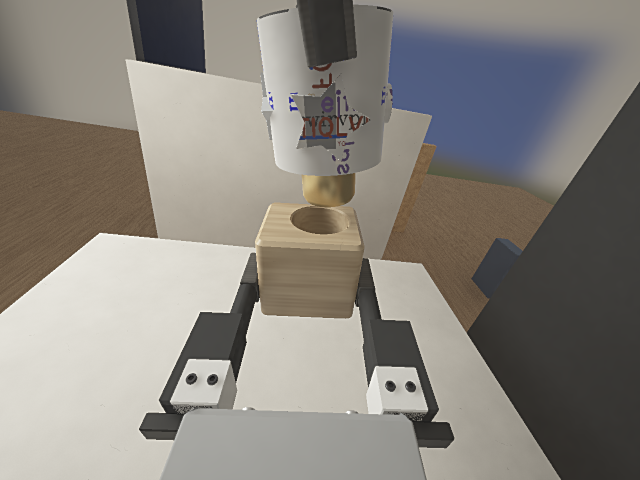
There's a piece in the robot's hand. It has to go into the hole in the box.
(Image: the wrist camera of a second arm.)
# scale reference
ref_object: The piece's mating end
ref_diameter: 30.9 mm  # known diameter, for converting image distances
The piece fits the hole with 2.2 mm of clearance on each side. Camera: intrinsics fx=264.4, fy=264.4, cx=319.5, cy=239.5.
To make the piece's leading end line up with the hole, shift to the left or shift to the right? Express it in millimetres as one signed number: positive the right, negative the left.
-4.2
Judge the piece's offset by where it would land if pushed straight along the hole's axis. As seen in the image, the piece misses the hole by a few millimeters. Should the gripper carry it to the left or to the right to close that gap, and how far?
To the left, 4.2 mm
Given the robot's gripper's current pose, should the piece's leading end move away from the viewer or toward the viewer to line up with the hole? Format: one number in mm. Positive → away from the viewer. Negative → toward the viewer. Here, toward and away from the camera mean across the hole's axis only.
-4.0
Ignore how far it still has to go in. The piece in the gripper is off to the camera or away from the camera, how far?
Away from the camera, 4.0 mm.
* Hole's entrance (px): (320, 218)
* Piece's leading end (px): (329, 197)
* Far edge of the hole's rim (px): (321, 206)
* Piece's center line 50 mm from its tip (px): (326, 104)
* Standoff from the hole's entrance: 12.9 mm
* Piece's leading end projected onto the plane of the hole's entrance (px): (327, 216)
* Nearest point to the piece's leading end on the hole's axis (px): (321, 199)
